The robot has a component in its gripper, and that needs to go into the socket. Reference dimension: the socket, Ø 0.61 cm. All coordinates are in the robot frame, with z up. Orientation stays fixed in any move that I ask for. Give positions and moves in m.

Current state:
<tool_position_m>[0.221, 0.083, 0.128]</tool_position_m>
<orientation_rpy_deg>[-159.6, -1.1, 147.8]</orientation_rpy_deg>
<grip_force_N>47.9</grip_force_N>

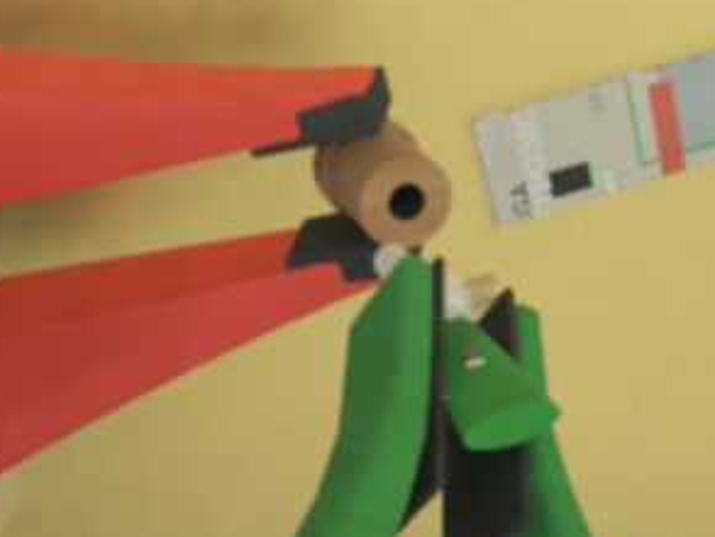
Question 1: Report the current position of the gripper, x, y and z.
[0.221, 0.083, 0.128]
